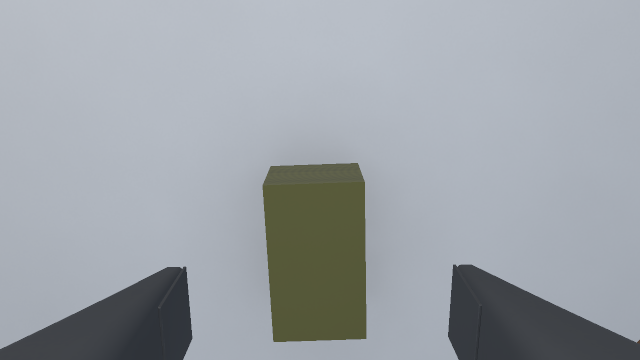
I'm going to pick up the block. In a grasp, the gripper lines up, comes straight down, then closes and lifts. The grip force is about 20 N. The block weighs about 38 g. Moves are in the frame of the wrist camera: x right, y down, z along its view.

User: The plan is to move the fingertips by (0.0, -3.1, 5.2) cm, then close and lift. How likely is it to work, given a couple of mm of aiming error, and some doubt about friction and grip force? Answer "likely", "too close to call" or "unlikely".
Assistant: likely

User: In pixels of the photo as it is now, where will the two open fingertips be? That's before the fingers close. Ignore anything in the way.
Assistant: (233, 168) and (407, 167)

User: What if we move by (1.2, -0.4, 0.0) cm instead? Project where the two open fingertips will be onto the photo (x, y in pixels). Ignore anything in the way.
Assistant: (243, 287) and (503, 284)
